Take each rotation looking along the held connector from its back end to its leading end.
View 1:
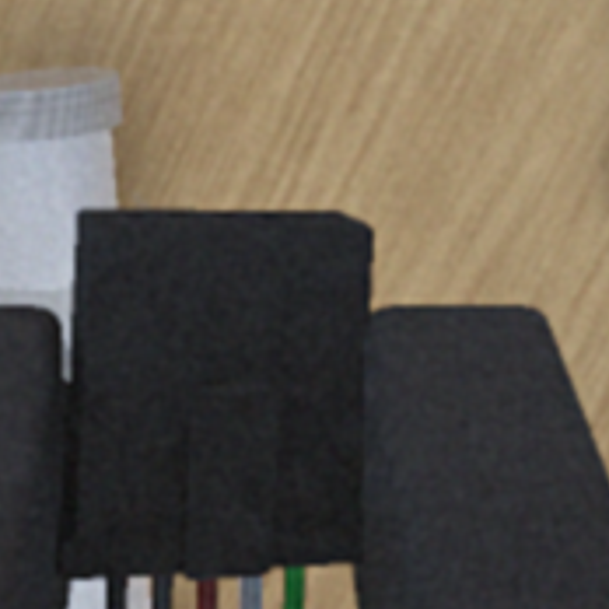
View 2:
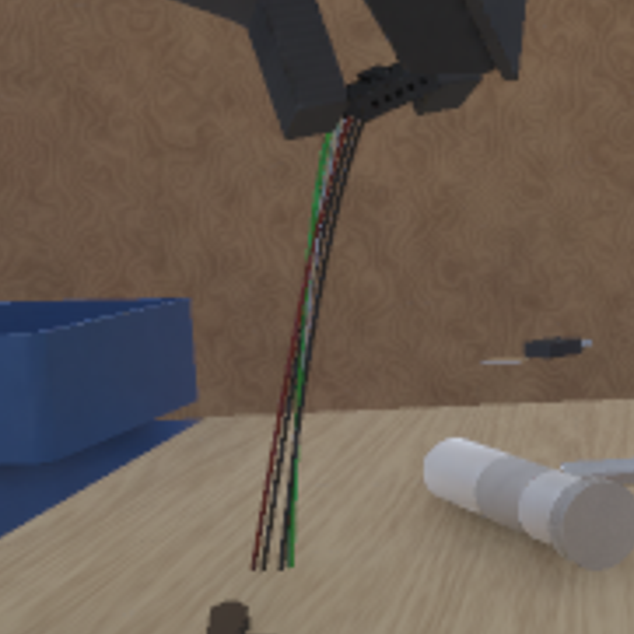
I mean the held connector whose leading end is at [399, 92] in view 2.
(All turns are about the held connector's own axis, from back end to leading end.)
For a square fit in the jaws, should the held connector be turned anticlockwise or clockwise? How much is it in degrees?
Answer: anticlockwise, 15 deg
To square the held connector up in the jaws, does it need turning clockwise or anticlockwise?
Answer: anticlockwise
